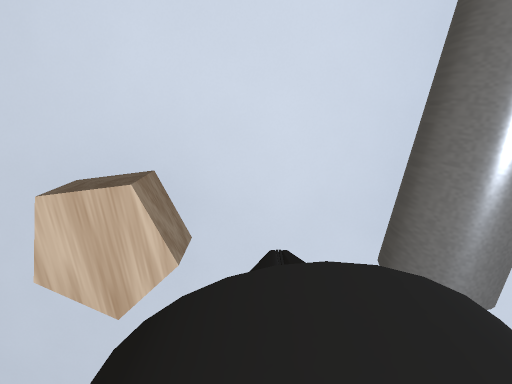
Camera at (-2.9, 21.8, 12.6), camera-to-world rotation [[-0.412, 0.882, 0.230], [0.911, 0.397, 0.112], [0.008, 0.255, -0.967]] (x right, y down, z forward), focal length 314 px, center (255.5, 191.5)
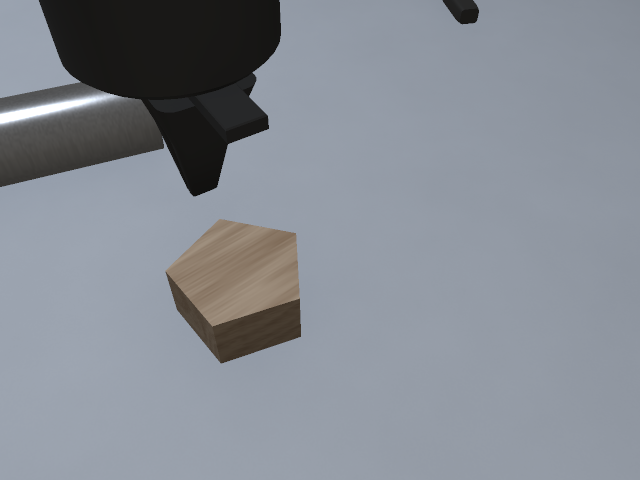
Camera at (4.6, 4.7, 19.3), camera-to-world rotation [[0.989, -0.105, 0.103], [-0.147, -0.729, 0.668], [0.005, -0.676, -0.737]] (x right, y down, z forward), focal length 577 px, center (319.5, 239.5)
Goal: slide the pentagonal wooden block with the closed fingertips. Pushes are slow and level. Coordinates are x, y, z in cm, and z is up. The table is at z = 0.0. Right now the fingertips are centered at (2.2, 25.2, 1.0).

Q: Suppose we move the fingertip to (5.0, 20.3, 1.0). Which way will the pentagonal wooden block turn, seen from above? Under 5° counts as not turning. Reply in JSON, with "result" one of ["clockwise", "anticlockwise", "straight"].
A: {"result": "clockwise"}

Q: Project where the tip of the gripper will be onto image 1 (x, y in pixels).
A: (139, 276)

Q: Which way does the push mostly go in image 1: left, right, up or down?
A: left

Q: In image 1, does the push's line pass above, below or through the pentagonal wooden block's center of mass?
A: Below it
